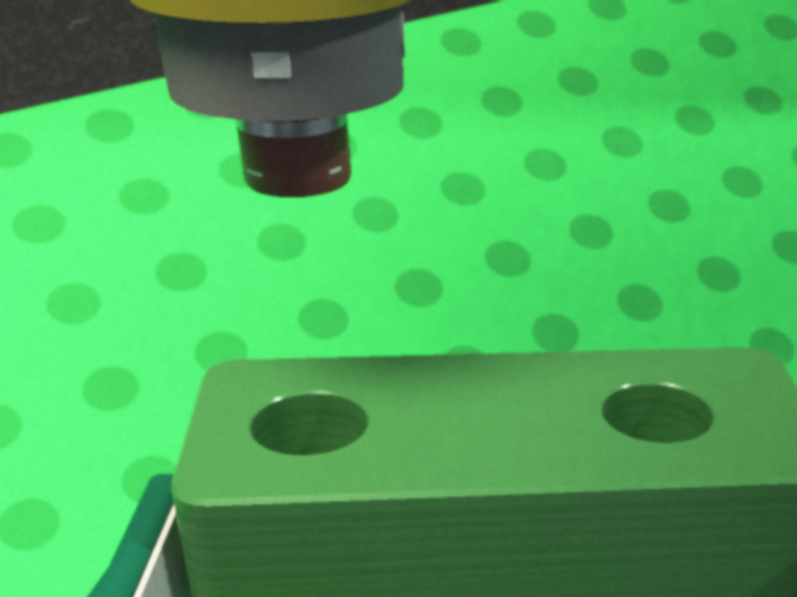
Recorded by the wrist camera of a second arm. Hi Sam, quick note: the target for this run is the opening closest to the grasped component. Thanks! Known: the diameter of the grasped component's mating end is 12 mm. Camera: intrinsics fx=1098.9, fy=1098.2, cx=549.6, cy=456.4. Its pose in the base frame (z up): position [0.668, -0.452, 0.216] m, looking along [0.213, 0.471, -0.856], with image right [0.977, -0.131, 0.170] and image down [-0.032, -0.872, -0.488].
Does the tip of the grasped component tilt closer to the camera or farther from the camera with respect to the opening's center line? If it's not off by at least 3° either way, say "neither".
neither
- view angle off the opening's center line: 58°
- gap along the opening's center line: 26 mm
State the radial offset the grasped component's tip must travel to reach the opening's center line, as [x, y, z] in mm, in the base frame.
[-1.2, -9.1, 4.5]
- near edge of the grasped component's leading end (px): (300, 197)
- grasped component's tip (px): (298, 180)
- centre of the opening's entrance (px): (309, 421)
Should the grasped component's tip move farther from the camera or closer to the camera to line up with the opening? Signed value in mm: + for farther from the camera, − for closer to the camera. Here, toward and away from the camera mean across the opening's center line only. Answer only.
-10
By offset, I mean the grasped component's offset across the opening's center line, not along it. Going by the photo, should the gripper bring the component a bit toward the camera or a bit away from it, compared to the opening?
A bit toward the camera, 10 mm.
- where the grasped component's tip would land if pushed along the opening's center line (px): (317, 377)
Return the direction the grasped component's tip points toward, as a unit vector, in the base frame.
[0.07, -0.46, -0.88]
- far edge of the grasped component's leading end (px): (297, 163)
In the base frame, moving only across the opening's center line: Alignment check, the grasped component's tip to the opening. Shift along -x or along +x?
-x
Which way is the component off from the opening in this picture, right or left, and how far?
Right, 1 mm
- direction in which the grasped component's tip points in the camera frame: [-0.02, 0.83, 0.55]
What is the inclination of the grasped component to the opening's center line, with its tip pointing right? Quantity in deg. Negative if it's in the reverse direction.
1
